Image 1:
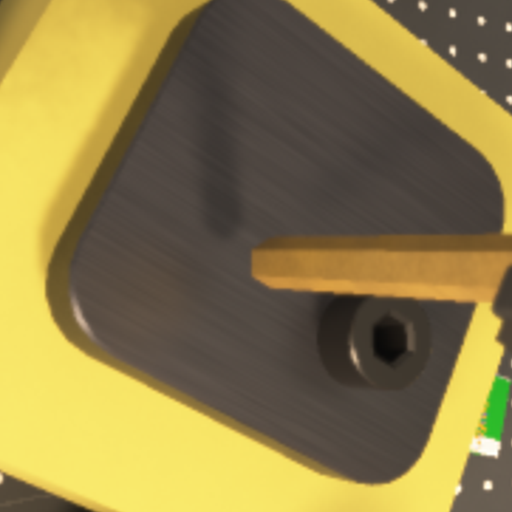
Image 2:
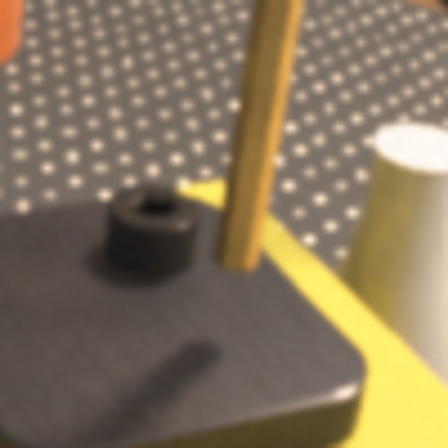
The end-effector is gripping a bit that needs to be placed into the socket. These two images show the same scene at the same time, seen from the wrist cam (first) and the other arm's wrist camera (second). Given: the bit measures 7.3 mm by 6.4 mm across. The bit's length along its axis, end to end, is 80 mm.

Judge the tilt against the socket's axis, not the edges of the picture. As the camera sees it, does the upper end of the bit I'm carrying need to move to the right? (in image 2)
No
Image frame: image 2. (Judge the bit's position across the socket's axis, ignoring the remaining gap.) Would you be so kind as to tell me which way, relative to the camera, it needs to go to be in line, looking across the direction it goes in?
Away from the camera
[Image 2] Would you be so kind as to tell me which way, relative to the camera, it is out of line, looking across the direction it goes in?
Toward the camera
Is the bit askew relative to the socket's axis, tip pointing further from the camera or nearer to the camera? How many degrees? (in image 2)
4° nearer
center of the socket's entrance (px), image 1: x=393, y=338
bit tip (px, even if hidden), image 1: x=269, y=262
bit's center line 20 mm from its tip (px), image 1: x=346, y=264
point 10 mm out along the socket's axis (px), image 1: x=433, y=338
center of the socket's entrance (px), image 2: x=153, y=205
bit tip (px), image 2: x=234, y=264
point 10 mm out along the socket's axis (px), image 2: x=158, y=154
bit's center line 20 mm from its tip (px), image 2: x=253, y=150
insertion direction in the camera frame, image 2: [-0.04, 0.88, 0.47]
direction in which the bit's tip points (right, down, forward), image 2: [-0.10, 0.91, 0.41]
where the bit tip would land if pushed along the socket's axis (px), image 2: x=232, y=281
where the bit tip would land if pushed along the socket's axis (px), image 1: x=257, y=263
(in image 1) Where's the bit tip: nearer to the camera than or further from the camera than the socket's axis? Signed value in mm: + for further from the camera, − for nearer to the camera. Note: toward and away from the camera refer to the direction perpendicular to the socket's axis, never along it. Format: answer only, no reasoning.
-24.1
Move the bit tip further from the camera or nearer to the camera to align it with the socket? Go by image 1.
further
